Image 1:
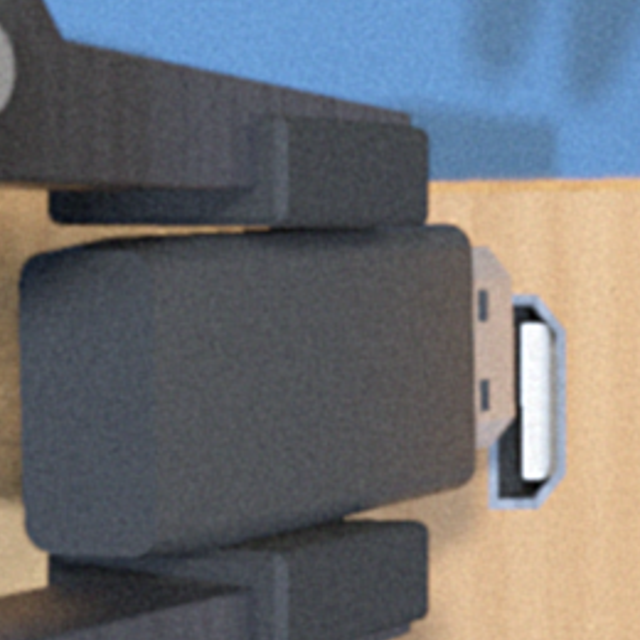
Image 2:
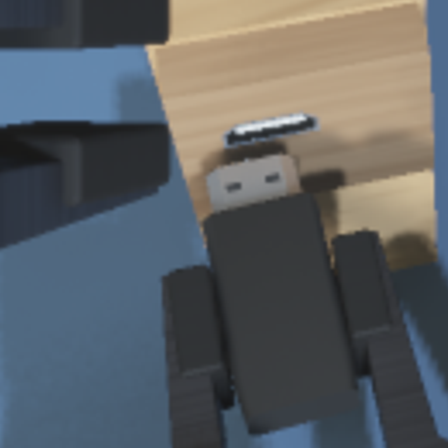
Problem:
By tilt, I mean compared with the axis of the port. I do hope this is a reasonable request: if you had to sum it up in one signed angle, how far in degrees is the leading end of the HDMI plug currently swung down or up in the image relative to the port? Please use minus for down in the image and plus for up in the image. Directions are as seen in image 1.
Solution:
+2°

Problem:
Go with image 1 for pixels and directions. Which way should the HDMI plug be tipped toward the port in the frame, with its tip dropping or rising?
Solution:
dropping

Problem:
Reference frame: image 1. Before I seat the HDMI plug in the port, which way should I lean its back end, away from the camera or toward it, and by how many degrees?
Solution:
Toward the camera, by 2 degrees.

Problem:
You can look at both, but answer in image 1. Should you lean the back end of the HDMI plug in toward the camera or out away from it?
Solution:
toward

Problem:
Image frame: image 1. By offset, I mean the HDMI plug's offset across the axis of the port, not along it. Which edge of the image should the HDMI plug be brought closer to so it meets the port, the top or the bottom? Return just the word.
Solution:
bottom

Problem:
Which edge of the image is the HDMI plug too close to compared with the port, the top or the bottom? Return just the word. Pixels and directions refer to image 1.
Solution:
top

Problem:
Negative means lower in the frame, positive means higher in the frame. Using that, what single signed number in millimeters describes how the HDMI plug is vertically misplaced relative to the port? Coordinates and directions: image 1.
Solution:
+4 mm
